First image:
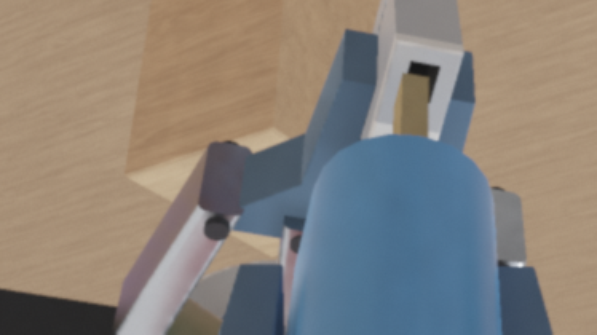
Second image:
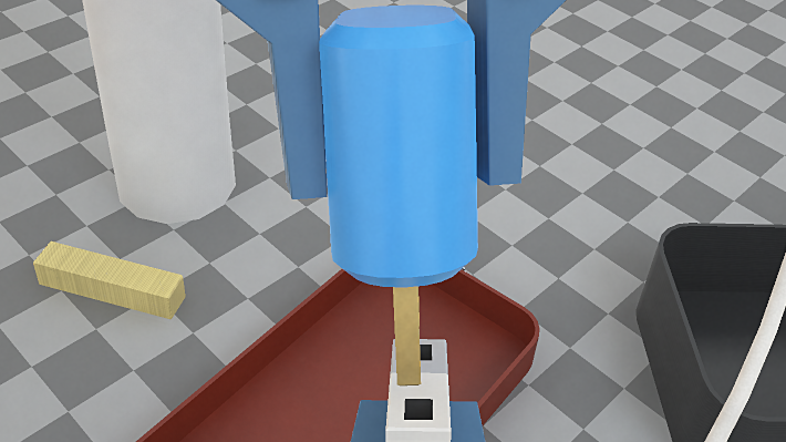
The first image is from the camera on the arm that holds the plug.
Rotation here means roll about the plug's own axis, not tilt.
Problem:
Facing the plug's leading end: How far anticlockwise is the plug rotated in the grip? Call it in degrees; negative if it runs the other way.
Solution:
11.5
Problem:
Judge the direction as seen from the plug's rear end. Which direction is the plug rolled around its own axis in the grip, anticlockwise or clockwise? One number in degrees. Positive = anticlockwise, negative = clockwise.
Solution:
-11.5
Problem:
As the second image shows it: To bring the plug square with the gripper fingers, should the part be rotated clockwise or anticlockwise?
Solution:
anticlockwise
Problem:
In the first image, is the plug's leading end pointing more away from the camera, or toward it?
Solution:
away
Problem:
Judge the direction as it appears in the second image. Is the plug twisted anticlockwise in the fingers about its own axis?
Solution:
no
